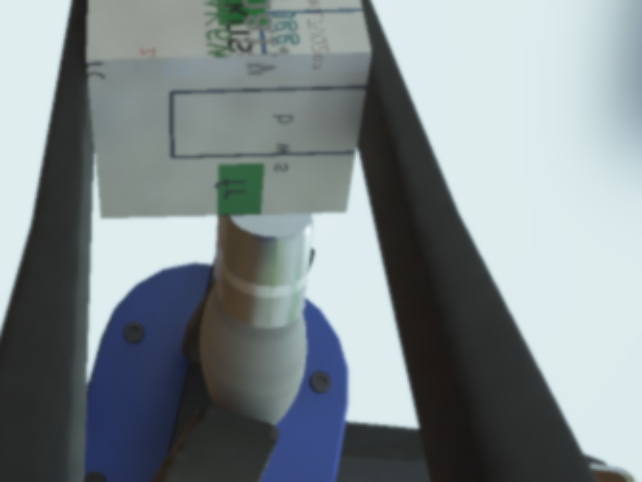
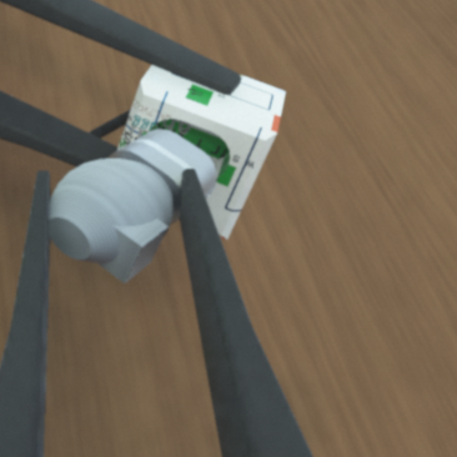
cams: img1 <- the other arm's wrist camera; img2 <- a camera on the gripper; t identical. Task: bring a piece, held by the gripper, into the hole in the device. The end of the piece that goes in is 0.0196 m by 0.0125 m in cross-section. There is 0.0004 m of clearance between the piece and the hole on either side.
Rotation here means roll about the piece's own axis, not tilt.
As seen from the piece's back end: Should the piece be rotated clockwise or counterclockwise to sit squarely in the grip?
counterclockwise
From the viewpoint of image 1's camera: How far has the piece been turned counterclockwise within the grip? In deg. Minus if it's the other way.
21.2
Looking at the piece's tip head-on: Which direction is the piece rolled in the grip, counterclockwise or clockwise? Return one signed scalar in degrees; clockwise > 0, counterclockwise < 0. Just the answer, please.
-21.2
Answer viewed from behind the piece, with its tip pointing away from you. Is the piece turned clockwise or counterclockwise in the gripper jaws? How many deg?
clockwise, 21.2°
